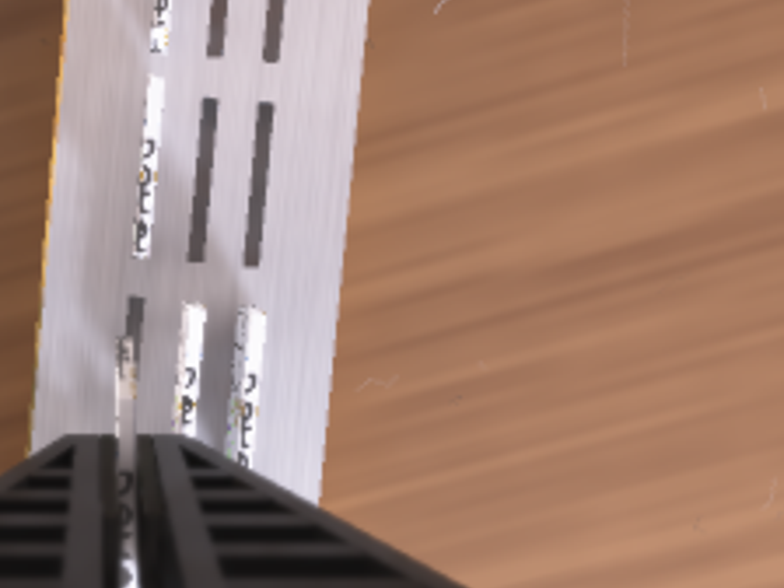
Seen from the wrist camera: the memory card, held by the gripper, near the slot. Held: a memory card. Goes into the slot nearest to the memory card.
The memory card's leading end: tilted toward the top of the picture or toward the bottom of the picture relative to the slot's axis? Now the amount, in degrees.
up, 8.1 degrees
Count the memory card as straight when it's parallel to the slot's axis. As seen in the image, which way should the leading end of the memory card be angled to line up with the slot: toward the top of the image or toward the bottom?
bottom
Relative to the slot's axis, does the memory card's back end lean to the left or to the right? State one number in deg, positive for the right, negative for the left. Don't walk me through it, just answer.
1.2
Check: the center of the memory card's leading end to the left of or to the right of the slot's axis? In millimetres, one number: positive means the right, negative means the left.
-0.7
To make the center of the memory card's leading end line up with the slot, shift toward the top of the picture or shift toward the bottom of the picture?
up
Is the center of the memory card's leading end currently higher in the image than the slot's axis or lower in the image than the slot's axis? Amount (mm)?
lower, 4.4 mm
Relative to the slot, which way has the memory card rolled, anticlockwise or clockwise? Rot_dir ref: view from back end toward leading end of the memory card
anticlockwise
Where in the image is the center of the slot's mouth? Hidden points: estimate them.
x=129, y=377
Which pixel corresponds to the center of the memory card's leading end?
x=123, y=427
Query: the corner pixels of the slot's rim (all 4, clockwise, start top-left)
x=128, y=295, x=144, y=297, x=130, y=459, x=113, y=457
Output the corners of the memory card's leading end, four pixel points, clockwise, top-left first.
x=115, y=337, x=131, y=337, x=130, y=514, x=115, y=513
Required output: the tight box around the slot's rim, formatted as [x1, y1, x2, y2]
[113, 295, 144, 459]
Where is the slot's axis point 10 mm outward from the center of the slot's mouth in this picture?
x=129, y=384
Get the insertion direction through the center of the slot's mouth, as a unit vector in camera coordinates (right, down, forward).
[0.03, -0.06, 1.00]
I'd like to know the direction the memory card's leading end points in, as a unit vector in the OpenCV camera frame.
[0.01, -0.20, 0.98]
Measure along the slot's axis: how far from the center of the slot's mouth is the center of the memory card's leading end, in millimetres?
Hard to tell when looking along the axis: probably 20 to 41 mm. A side view would settle it.
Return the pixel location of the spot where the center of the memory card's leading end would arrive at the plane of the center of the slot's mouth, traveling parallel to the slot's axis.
x=124, y=407
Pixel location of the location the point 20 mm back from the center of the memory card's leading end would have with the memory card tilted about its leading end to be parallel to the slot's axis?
x=121, y=448
